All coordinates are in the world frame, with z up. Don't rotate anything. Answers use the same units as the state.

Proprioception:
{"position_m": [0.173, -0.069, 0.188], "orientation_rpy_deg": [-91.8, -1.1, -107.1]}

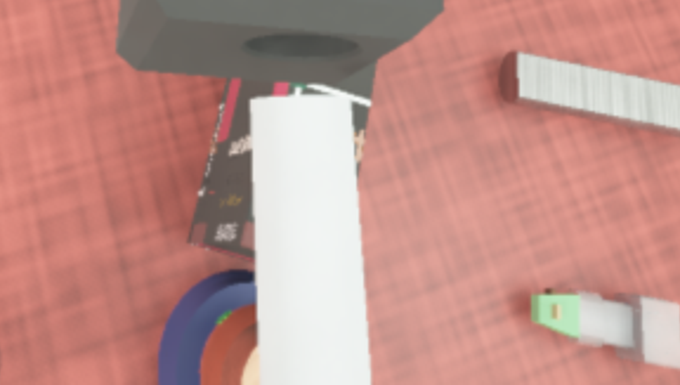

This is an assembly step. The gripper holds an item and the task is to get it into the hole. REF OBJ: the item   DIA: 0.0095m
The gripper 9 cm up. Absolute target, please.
[0.173, -0.069, 0.278]
